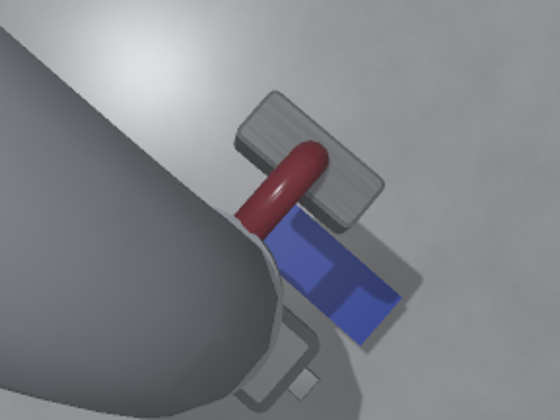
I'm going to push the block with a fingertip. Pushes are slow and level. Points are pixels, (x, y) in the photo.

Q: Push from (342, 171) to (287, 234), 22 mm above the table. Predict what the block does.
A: It slides, and turns counterclockwise by about 25° (seen from above).
